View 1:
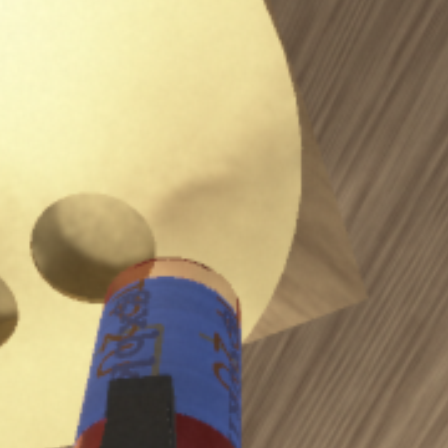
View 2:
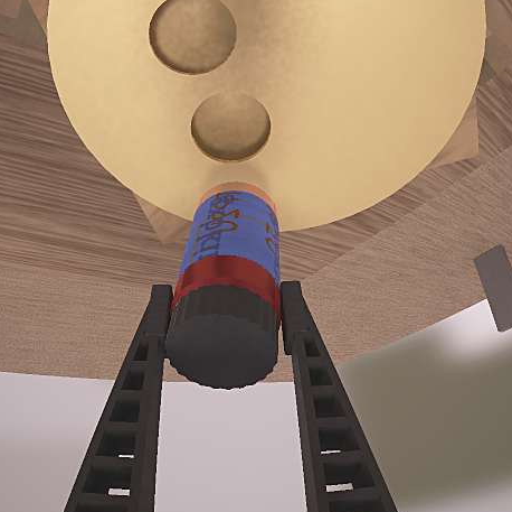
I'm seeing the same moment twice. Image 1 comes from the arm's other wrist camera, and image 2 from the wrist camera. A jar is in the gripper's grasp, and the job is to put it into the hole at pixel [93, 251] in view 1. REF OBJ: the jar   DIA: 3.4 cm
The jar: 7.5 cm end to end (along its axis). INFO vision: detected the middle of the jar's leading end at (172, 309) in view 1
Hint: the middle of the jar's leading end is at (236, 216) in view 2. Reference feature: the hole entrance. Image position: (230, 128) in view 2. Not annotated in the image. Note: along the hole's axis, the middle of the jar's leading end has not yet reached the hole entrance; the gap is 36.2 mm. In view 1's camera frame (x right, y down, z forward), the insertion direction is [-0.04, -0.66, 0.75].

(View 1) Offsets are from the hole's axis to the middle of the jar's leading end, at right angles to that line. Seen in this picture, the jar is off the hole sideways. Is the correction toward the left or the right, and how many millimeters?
Toward the left, 22 mm
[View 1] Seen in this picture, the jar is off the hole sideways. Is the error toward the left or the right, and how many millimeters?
Toward the right, 22 mm
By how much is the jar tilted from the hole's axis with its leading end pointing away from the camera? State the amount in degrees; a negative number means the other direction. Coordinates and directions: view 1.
-5
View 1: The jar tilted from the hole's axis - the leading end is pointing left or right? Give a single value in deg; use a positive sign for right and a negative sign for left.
5
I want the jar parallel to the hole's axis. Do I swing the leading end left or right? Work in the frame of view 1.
left
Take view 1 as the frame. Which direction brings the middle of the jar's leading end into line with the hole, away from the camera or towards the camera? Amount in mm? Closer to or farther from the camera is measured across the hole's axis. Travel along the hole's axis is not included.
away, 6 mm
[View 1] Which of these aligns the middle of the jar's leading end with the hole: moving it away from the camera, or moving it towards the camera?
away
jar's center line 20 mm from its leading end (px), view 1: (166, 364)
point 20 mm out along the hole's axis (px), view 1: (89, 288)
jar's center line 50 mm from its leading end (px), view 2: (227, 297)
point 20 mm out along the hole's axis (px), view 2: (231, 149)
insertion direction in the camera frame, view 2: [-0.03, -0.66, 0.75]
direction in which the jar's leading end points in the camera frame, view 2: [0.04, -0.59, 0.81]
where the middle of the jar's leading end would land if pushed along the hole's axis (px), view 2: (235, 171)
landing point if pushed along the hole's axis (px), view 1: (170, 238)
